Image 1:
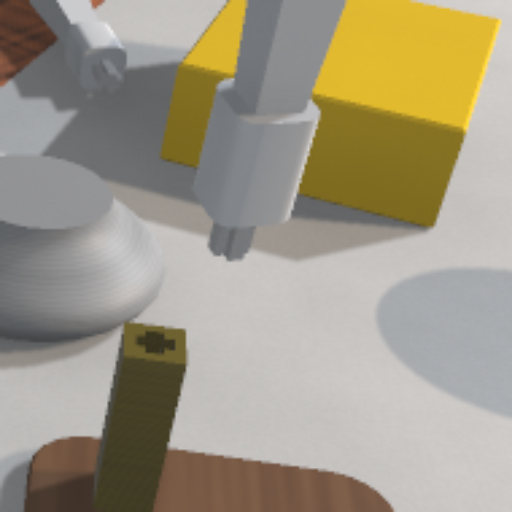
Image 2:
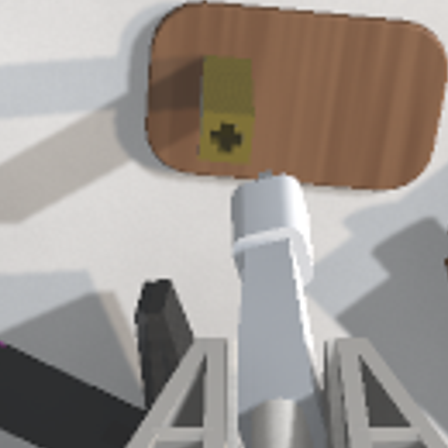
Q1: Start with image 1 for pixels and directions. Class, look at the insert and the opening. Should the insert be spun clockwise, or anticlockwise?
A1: clockwise
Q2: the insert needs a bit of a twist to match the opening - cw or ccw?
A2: cw
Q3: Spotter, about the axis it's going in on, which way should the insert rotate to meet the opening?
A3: Clockwise
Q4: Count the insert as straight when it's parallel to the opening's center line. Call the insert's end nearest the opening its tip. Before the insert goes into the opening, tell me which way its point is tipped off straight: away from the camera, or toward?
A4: Away
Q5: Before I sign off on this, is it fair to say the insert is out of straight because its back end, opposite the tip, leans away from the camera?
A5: No
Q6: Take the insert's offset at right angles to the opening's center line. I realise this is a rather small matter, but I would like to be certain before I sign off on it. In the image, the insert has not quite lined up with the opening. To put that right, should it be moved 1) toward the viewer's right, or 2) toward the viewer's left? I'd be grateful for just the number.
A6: 2
